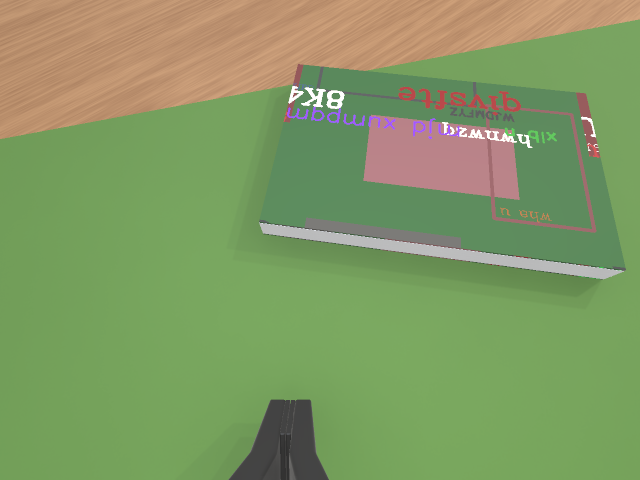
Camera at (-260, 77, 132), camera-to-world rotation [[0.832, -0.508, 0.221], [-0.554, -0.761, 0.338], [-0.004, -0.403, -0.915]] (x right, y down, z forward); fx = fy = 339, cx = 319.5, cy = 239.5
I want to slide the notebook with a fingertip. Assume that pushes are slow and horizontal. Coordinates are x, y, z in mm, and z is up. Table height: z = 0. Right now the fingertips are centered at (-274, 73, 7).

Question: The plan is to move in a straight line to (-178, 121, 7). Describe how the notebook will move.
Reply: It slides along with almost no turn.

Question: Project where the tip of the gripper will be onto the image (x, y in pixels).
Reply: (420, 183)

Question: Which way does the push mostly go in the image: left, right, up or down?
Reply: up

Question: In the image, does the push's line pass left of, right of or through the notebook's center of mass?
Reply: Through it

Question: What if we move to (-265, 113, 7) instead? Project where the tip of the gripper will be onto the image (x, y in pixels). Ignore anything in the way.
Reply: (253, 308)

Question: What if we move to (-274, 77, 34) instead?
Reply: (274, 422)
